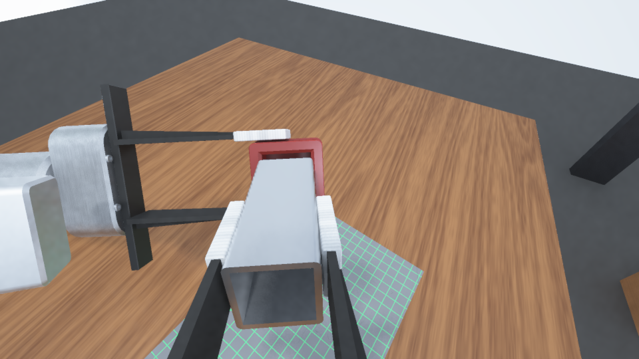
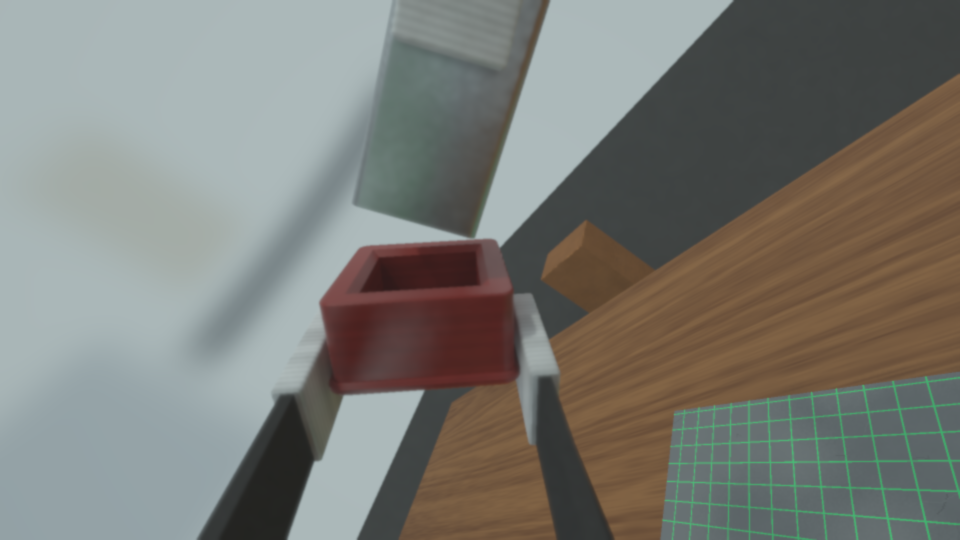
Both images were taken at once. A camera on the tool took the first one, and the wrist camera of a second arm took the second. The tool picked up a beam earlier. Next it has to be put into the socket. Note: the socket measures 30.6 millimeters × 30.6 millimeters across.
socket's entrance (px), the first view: (287, 178)
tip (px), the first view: (287, 182)
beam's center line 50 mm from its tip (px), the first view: (281, 243)
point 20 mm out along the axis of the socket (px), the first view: (285, 183)
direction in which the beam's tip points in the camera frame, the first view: [-0.05, -0.48, 0.88]
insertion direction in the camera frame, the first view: [-0.06, -0.15, 0.99]
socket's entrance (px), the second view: (423, 264)
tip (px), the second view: (419, 208)
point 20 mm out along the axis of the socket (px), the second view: (416, 193)
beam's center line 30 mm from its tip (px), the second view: (450, 91)
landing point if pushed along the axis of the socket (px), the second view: (425, 263)
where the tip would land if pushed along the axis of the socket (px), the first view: (289, 178)
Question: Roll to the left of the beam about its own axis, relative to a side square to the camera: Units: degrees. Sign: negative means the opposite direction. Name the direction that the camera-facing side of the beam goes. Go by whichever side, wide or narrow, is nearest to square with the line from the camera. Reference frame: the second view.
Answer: 1
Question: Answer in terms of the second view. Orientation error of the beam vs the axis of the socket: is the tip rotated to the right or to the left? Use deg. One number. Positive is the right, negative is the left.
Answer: -19
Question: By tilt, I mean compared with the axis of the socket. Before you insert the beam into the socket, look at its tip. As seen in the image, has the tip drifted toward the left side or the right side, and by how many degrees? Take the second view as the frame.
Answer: The left side, 19 degrees
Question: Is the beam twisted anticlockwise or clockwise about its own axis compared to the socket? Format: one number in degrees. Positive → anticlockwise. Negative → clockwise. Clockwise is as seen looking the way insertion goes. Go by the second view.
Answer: 0
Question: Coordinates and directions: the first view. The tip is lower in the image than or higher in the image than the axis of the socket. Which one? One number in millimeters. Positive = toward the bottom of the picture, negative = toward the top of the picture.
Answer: 0.4
